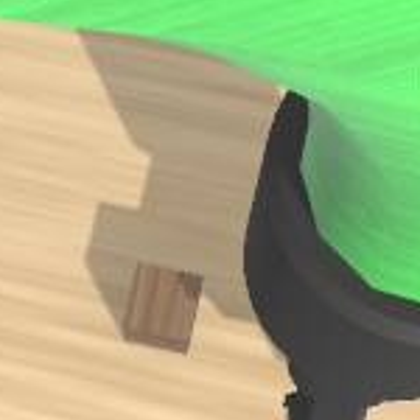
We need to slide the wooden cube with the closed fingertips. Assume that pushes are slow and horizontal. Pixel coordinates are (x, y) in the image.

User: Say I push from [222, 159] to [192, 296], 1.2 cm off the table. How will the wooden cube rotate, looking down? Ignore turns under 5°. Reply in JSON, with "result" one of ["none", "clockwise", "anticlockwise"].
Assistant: {"result": "clockwise"}
